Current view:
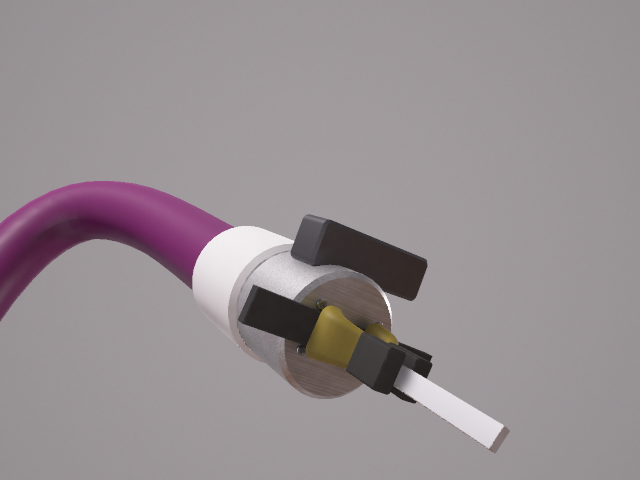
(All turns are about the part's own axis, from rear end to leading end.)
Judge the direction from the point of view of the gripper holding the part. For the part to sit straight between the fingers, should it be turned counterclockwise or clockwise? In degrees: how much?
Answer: Clockwise, 15°
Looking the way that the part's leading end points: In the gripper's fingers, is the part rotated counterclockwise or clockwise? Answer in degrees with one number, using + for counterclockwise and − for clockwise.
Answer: 15
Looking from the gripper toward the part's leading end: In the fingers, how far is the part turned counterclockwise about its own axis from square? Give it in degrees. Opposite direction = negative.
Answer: 15
